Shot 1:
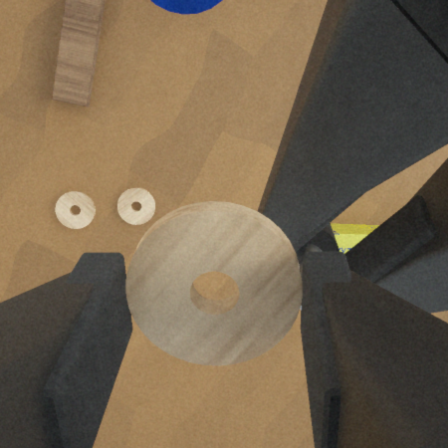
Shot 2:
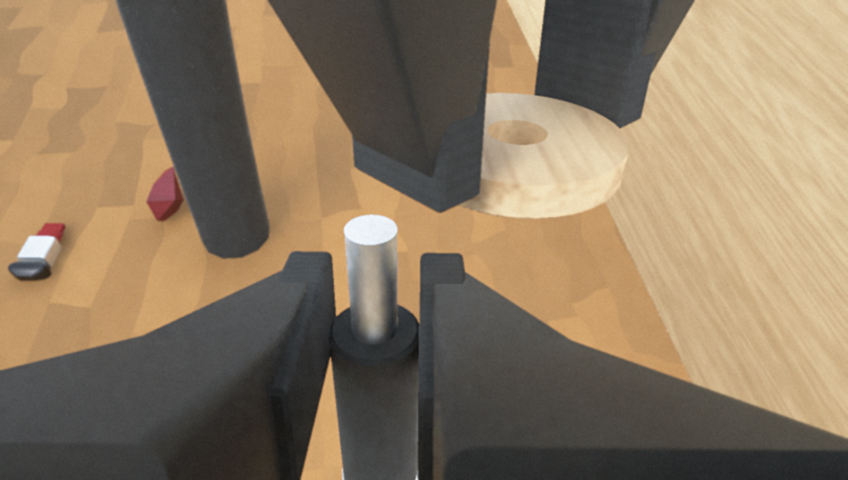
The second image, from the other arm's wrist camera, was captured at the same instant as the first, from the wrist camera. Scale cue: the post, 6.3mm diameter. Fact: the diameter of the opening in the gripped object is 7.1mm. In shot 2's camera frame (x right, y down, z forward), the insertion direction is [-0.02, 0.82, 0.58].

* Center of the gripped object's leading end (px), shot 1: [216, 279]
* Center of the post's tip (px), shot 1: [317, 301]
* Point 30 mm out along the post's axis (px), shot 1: [345, 430]
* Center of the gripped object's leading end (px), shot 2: [513, 163]
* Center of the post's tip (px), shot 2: [370, 229]
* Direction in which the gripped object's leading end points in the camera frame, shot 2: [-0.02, 0.82, 0.58]
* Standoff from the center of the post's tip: 6.5 mm
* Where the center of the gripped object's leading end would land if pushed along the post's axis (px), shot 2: [507, 208]
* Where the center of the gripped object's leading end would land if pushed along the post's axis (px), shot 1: [218, 260]
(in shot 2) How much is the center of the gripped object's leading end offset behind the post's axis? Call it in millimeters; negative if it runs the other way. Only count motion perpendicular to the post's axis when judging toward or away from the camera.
6.2
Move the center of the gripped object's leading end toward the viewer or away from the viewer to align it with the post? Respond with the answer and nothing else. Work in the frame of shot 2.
Toward
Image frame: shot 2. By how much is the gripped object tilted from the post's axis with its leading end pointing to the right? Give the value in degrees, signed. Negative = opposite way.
0
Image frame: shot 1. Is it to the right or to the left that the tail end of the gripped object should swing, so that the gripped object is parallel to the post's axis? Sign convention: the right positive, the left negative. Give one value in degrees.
0
